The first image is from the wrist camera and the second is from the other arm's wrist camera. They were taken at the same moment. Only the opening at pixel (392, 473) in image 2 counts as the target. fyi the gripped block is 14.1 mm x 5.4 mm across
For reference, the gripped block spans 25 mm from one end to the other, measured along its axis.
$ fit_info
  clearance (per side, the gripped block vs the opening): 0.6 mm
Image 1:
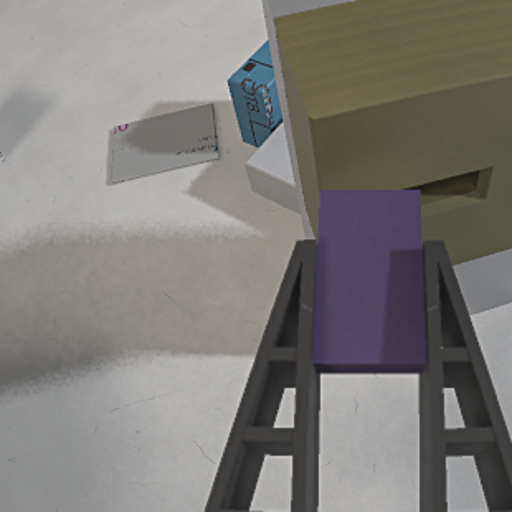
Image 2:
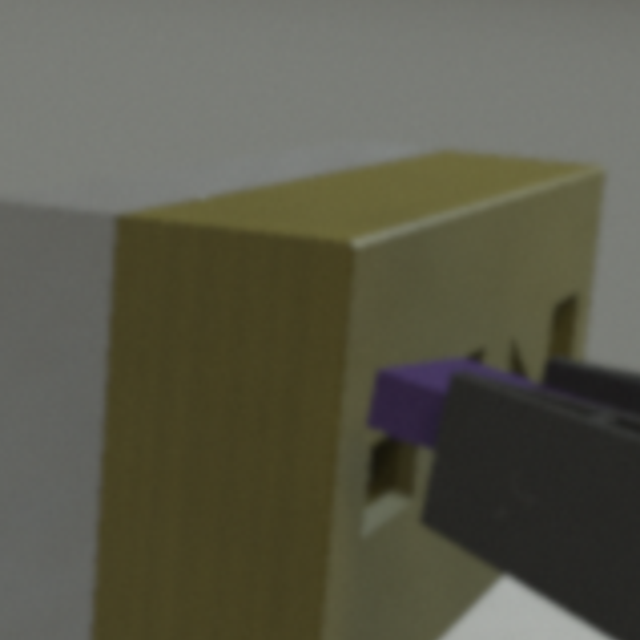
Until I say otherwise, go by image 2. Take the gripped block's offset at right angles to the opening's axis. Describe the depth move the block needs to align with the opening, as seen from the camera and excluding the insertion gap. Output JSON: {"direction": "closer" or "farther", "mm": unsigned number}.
{"direction": "farther", "mm": 16.1}
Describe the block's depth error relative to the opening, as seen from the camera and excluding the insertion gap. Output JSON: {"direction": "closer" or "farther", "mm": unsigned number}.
{"direction": "closer", "mm": 16.1}
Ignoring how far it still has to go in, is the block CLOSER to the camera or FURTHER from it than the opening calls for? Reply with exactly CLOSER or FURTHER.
CLOSER
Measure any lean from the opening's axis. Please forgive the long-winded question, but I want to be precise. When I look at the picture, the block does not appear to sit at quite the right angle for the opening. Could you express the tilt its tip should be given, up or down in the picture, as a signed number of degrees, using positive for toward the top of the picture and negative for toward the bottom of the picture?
-10°
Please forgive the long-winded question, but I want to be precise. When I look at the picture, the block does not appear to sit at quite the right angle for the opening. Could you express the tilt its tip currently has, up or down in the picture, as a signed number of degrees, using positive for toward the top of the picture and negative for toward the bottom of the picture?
+10°
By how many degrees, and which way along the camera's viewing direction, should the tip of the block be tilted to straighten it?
16° toward the camera
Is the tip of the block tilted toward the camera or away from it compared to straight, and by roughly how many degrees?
Away from the camera, 16°
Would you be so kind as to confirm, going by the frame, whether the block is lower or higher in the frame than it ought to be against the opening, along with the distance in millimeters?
Higher, 8.3 mm
